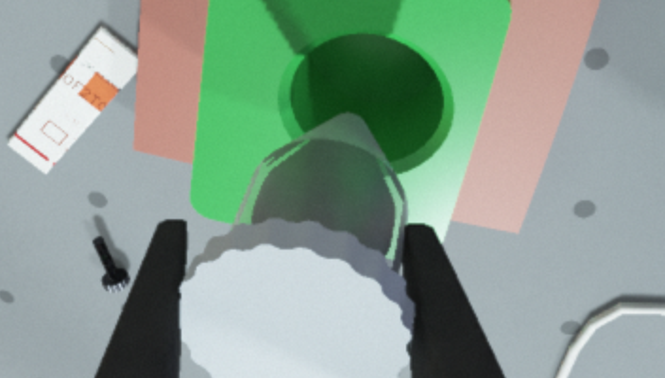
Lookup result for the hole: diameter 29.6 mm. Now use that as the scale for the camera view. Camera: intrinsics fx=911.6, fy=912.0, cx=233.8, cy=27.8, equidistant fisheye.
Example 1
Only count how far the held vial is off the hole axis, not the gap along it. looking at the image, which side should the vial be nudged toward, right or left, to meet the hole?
right
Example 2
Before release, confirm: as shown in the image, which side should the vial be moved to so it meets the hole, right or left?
Right
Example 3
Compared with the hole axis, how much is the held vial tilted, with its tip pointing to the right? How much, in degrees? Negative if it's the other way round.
+1
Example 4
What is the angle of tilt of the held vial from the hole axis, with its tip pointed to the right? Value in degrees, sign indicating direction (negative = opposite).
+1
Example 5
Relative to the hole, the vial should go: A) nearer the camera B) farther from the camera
A
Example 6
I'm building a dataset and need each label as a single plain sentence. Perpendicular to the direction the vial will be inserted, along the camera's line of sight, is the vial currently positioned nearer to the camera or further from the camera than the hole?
It is positioned further from the camera.
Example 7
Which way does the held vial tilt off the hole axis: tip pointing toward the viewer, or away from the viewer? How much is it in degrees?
away, 2°
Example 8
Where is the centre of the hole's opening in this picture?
x=365, y=107
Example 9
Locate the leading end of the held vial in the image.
x=348, y=128
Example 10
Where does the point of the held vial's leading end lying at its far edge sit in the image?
x=345, y=142
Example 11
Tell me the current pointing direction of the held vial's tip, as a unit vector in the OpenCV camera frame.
[0.25, -0.44, 0.86]
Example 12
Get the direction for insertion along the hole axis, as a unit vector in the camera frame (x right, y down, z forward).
[0.23, -0.47, 0.85]
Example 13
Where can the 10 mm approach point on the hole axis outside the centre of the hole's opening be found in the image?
x=359, y=137
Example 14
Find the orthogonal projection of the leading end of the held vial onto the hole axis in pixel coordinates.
x=364, y=113
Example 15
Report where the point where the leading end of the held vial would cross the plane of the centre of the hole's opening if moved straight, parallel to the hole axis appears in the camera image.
x=350, y=122
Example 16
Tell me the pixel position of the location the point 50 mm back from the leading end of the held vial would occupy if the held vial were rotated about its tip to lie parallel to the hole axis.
x=304, y=320
